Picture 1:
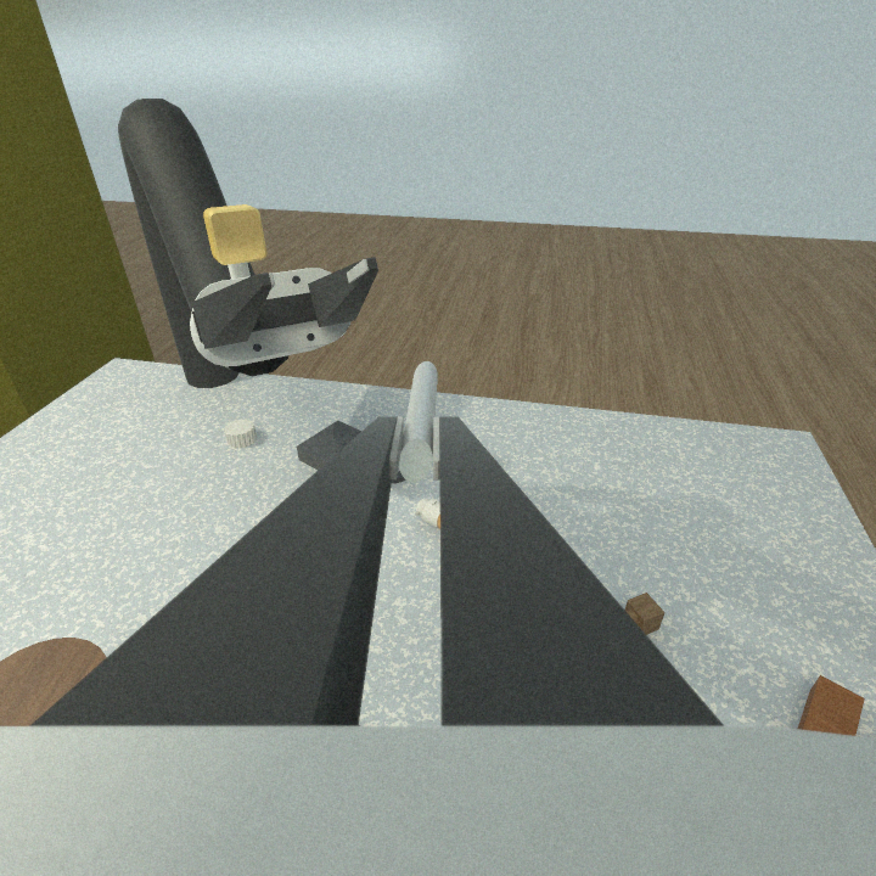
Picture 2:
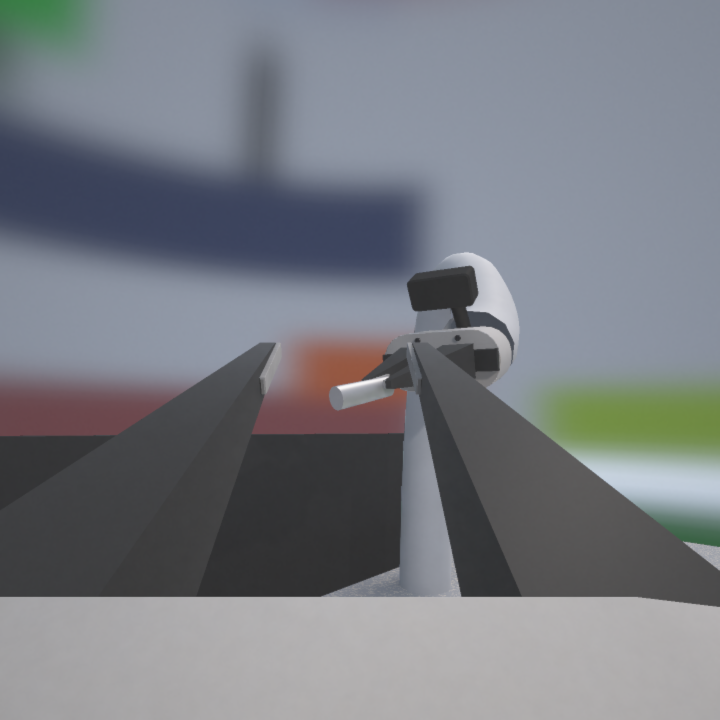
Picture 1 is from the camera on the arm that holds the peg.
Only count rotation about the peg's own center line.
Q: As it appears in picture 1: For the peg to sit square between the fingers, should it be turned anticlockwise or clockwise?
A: anticlockwise

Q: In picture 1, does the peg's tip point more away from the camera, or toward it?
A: away
